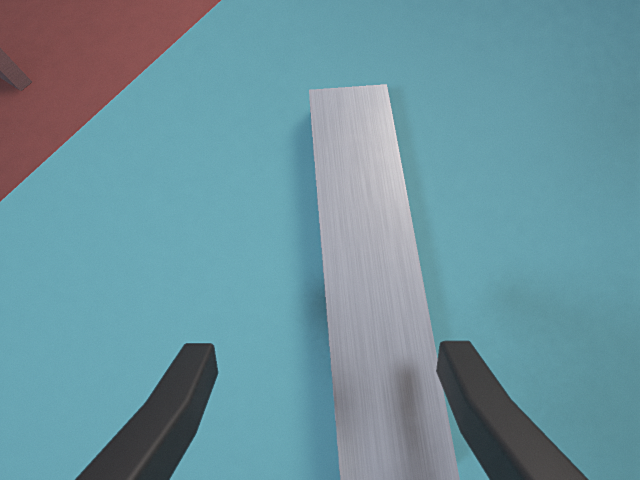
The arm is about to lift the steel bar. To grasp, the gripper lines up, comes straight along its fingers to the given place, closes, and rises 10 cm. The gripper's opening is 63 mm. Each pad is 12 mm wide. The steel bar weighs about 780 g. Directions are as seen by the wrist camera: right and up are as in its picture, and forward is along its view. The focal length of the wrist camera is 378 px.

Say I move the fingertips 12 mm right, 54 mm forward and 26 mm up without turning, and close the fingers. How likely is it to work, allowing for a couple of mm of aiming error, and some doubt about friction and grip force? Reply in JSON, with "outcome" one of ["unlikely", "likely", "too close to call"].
{"outcome": "likely"}

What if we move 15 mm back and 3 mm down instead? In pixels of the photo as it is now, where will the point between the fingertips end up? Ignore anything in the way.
(327, 390)

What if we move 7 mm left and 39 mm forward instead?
(306, 326)

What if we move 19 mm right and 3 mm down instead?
(393, 369)

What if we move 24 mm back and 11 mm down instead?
(328, 442)

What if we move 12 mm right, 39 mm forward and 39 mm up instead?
(354, 225)
